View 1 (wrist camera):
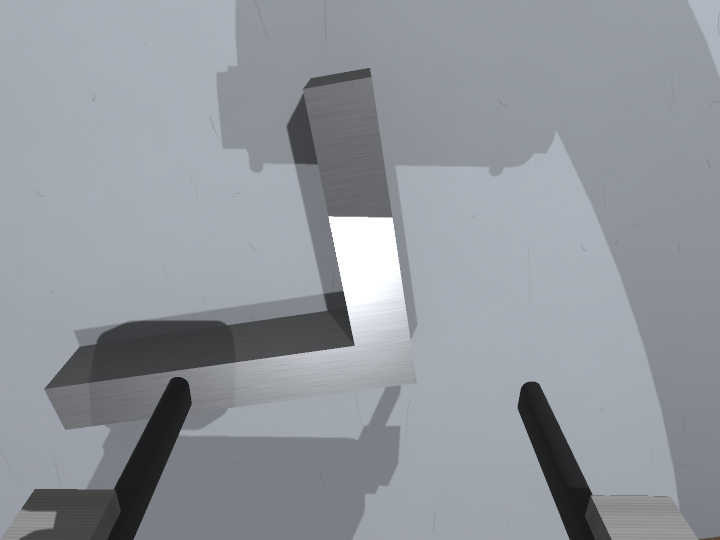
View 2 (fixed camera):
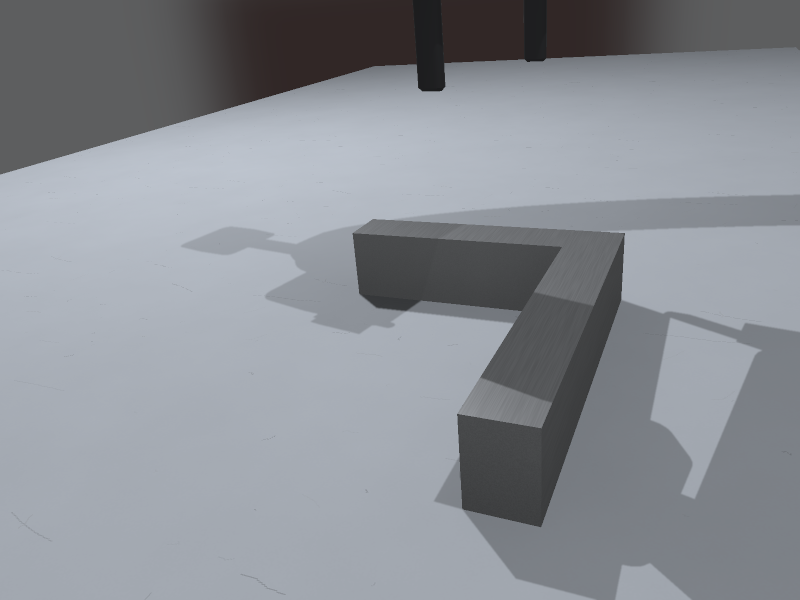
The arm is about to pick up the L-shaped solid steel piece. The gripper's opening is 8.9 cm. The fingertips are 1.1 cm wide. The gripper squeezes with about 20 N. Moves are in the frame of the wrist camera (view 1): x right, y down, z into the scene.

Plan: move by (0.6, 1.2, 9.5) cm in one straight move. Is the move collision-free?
No
